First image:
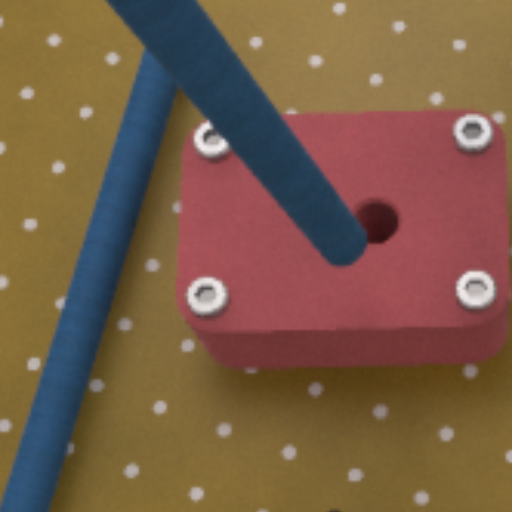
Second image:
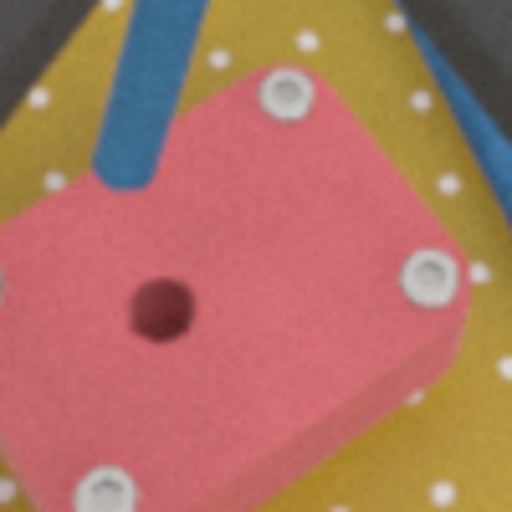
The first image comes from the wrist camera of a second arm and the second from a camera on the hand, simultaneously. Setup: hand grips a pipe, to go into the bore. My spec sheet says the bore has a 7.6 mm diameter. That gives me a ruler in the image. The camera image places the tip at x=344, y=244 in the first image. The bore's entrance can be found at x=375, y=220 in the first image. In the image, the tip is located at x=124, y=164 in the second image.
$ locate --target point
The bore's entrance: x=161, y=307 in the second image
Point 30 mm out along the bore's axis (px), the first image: x=349, y=104
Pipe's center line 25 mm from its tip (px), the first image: x=267, y=146
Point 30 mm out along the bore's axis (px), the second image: x=150, y=189
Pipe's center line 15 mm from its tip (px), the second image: x=147, y=85
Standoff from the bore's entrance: 13.1 mm
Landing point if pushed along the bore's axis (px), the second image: x=130, y=216
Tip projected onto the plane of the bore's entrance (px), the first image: x=356, y=285
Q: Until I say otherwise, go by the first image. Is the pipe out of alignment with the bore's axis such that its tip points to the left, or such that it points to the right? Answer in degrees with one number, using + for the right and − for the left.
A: 13.5
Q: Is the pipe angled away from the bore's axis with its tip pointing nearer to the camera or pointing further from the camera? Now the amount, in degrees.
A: 3.8° nearer
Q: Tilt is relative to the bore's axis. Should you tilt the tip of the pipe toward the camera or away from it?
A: away
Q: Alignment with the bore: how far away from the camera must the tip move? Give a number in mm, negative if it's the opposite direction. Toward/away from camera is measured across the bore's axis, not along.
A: 10.3
